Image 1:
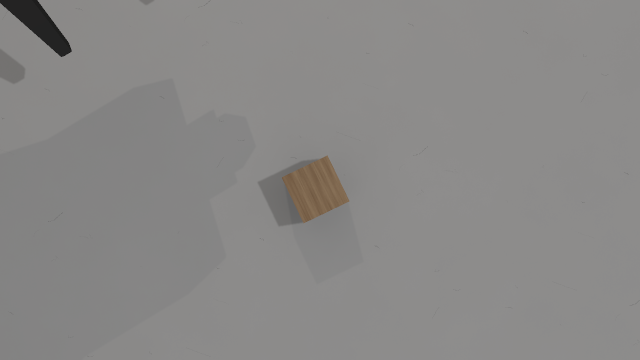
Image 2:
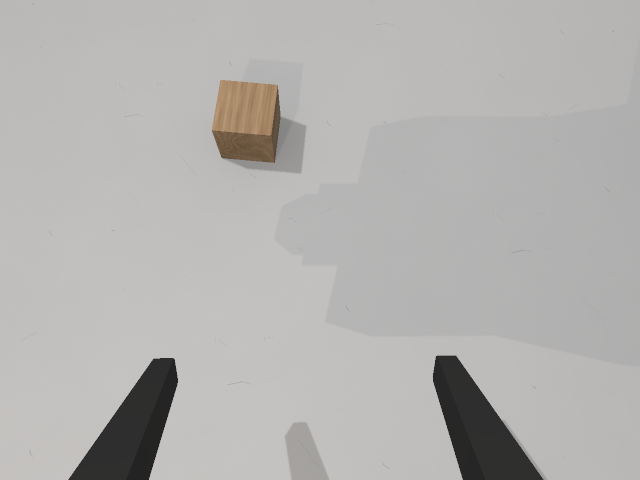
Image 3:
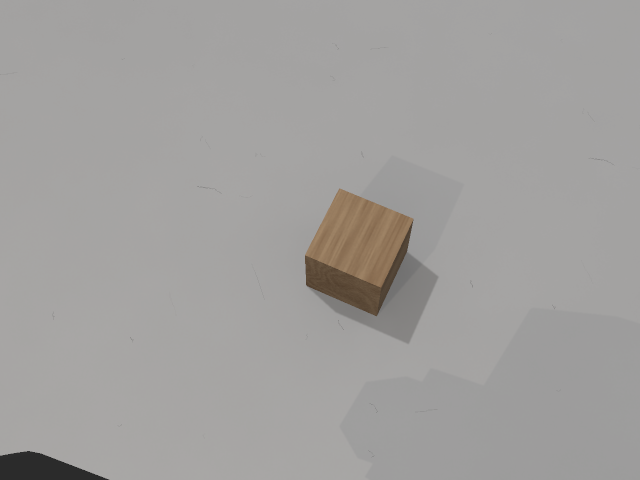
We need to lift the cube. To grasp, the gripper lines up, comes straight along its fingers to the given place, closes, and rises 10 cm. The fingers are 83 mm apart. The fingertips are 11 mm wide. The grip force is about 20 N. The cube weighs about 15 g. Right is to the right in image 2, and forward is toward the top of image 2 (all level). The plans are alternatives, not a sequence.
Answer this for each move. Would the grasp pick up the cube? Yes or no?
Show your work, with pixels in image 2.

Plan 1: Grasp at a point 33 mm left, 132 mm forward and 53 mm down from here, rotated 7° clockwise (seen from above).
Open fingertips: [162, 94] and [325, 112]
Their height above the table: 27 mm
Way in: clear.
The fingers overlap it by 9 mm from their tips.
Width at the pads: 29 mm
Once gripped, the pads press on it head-on.
Weight: about 15 g
Center of mass: [248, 122]
The pads can hold that.
Answer: Yes

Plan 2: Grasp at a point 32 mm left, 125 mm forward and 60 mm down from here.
Open fingertips: [165, 124] and [326, 125]
Their height above the table: 19 mm
Way in: clear.
The fingers overlap it by 15 mm from their tips.
Width at the pads: 30 mm
Once gripped, the pads press on it head-on.
Weight: about 15 g
Center of mass: [248, 122]
The pads can hold that.
Answer: Yes

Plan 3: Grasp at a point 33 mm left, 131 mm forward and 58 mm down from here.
Open fingertips: [164, 111] and [325, 112]
Their height above the table: 22 mm
Way in: clear.
The fingers overlap it by 16 mm from their tips.
Width at the pads: 30 mm
Once gripped, the pads press on it head-on.
Weight: about 15 g
Center of mass: [248, 122]
The pads can hold that.
Answer: Yes

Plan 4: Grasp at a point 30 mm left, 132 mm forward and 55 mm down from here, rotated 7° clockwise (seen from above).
Open fingertips: [168, 98] and [330, 116]
Their height above the table: 25 mm
Way in: clear.
The fingers overlap it by 12 mm from their tips.
Width at the pads: 29 mm
Once gripped, the pads press on it head-on.
Weight: about 15 g
Center of mass: [248, 122]
The pads can hold that.
Answer: Yes

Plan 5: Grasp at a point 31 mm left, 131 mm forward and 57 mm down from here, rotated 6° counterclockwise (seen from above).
Open fingertips: [166, 116] and [328, 103]
Their height above the table: 23 mm
Way in: clear.
The fingers overlap it by 14 mm from their tips.
Width at the pads: 32 mm
Once gripped, the pads press on it head-on.
Weight: about 15 g
Center of mass: [248, 122]
The pads can hold that.
Answer: Yes
